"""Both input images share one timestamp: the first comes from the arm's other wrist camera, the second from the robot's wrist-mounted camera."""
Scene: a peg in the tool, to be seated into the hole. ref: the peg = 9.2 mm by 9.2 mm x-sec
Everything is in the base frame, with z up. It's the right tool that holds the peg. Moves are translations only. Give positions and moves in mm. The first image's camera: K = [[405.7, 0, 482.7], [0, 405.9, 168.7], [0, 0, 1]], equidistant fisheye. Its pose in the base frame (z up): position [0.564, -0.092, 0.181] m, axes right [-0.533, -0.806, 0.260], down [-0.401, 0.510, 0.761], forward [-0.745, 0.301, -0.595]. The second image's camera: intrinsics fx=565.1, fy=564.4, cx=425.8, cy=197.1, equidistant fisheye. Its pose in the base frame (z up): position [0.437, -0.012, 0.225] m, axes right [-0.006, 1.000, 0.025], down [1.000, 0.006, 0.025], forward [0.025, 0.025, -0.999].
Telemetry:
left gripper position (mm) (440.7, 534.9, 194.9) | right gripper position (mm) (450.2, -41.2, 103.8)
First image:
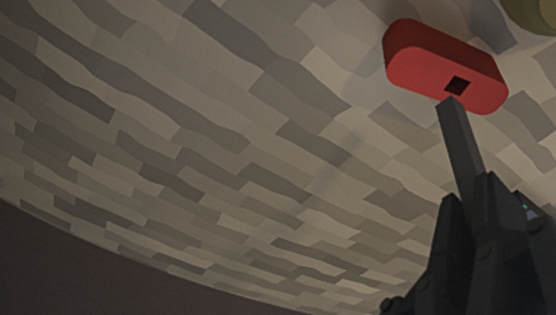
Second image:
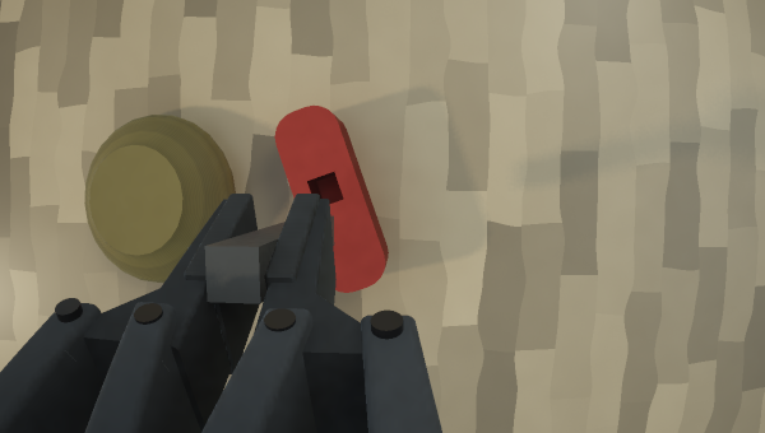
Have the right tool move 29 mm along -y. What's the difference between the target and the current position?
(0.0, -29.0, 0.0)
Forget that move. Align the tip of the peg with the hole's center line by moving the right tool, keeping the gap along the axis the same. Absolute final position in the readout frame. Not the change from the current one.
(438.0, -42.9, 103.8)
